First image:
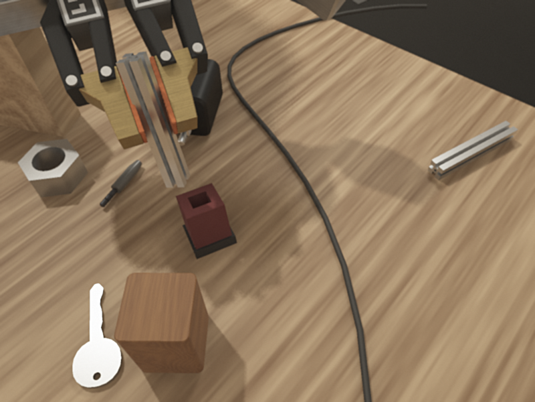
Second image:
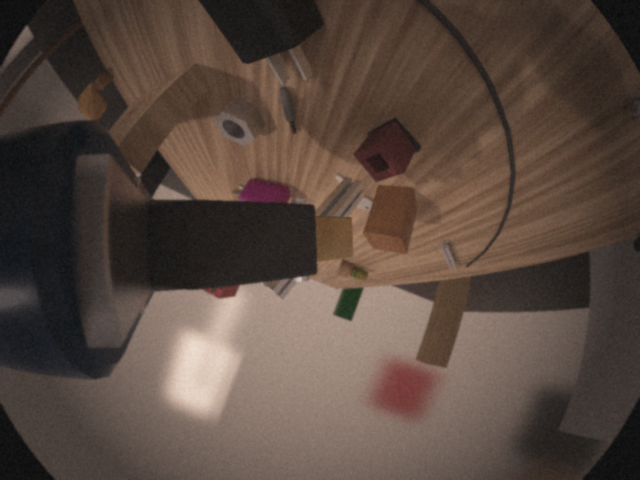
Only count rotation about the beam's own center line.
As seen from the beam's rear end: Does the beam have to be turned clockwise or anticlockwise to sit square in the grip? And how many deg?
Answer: 31° anticlockwise

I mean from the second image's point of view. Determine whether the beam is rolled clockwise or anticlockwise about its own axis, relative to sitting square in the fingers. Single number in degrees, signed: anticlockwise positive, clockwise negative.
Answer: -31

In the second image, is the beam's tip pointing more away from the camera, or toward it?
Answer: away
